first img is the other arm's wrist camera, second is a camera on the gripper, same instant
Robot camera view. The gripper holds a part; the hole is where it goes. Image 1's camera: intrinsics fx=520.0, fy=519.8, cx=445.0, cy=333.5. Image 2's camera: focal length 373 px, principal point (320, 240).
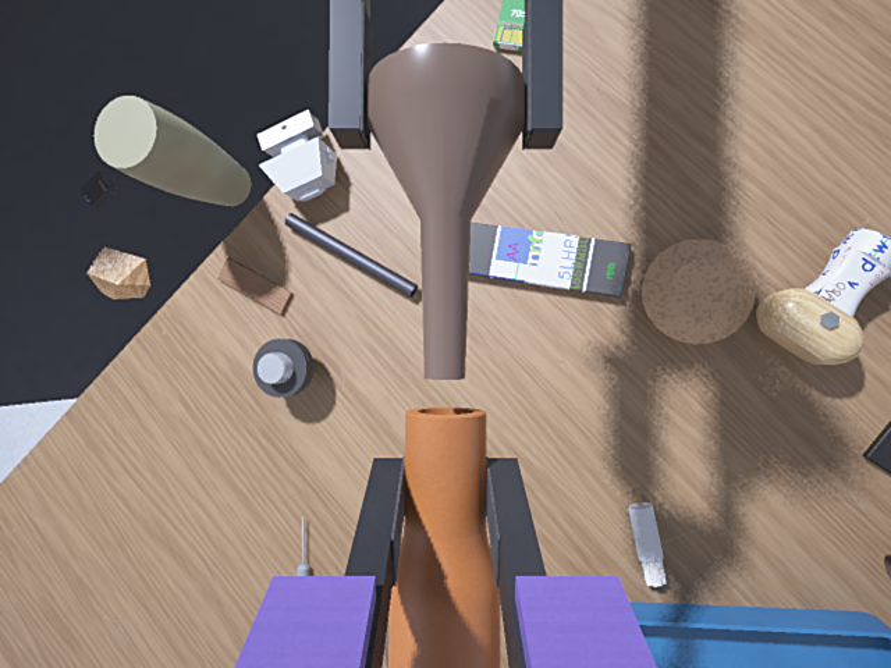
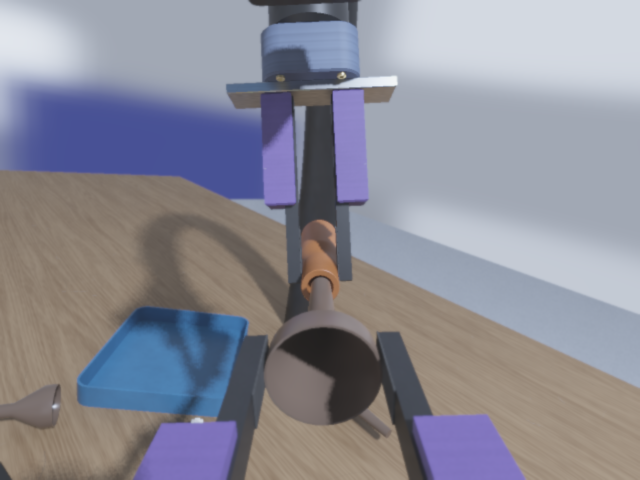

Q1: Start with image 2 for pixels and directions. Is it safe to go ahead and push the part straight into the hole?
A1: No. Move the part 4.4 mm further from the camera. Then slide it straight in.
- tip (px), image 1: (444, 378)
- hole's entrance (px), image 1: (445, 411)
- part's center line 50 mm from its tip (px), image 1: (445, 177)
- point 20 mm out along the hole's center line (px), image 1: (446, 332)
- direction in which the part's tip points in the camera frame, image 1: [-0.01, 1.00, -0.03]
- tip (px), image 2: (320, 286)
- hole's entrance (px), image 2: (320, 287)
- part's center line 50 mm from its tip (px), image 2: (322, 339)
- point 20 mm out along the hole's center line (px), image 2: (320, 304)
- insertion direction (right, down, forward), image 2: [-0.01, -0.29, 0.96]
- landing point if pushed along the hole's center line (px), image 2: (320, 280)
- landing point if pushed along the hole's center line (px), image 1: (444, 413)
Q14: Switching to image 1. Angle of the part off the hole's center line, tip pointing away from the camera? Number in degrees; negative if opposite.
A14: 0.0
